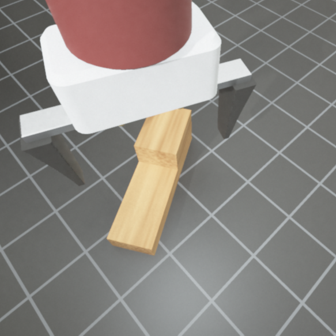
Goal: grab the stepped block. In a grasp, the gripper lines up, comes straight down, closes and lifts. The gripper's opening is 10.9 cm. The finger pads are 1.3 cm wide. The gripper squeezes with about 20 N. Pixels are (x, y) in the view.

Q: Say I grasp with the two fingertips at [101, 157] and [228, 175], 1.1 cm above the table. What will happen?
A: It's held firmly, and lifts cleanly.
